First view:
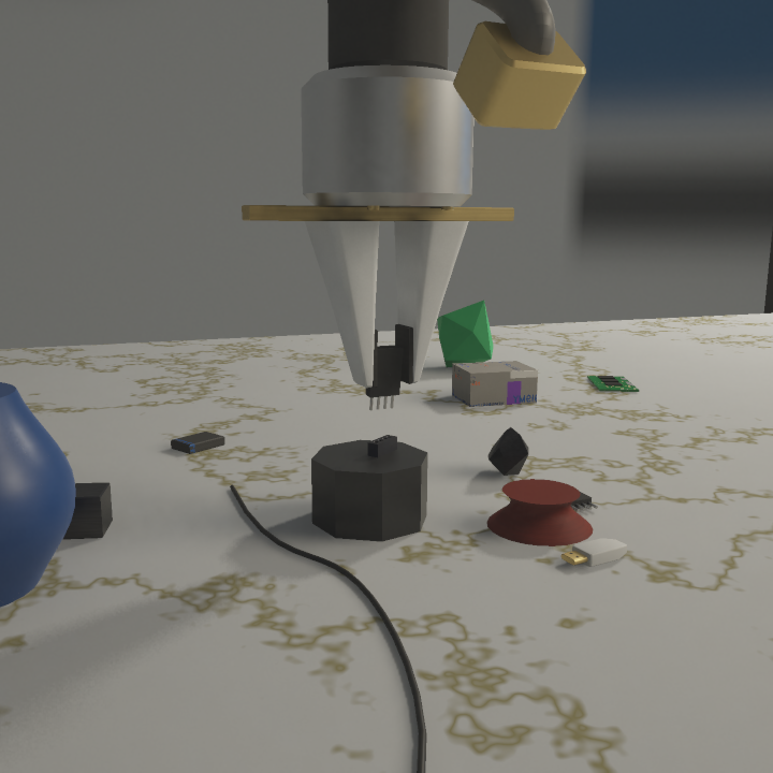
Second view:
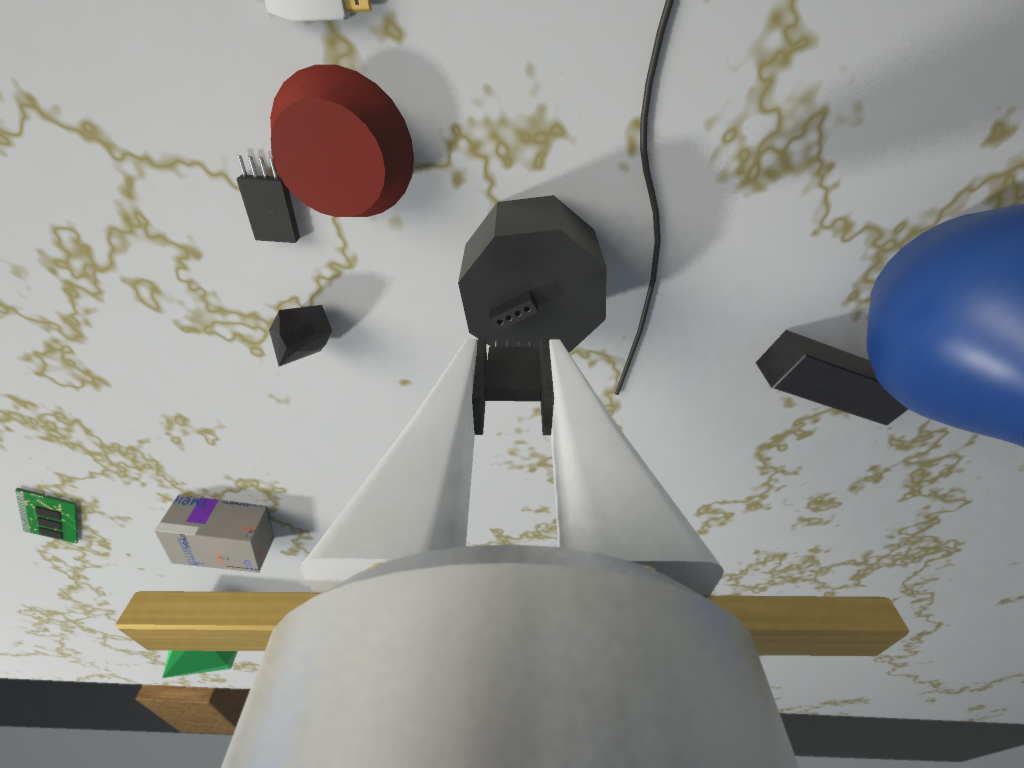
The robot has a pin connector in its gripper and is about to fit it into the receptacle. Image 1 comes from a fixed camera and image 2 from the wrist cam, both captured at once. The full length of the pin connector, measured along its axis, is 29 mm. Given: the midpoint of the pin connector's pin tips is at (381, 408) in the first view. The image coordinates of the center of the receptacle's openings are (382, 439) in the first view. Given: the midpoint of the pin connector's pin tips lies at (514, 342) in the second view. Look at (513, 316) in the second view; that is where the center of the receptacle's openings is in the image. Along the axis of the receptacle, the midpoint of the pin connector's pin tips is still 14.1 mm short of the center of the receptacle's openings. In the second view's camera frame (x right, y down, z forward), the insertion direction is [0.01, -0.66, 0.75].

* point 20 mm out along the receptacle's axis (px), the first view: (382, 396)
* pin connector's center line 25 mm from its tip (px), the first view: (385, 355)
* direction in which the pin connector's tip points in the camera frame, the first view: [-0.08, 0.95, 0.32]
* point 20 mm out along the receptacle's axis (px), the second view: (513, 351)
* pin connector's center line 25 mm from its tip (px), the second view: (512, 386)
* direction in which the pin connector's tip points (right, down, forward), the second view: [0.02, -0.55, 0.84]
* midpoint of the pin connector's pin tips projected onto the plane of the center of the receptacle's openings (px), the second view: (514, 317)
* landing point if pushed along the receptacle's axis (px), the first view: (381, 439)
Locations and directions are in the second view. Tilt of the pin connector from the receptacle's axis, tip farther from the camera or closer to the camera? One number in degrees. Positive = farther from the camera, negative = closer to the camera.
+7.8
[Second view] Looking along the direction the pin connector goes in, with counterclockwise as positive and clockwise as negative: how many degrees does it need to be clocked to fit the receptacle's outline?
29.6°
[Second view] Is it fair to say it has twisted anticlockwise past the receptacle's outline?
No
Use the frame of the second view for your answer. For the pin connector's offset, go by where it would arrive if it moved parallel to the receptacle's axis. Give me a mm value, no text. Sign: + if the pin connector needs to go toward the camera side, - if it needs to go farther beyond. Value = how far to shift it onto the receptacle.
1
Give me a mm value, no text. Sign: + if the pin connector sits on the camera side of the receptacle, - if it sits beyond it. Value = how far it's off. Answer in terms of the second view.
-1
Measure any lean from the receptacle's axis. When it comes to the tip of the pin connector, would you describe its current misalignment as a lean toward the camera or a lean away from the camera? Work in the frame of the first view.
Away
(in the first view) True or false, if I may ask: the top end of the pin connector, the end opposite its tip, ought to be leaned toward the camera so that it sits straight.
False
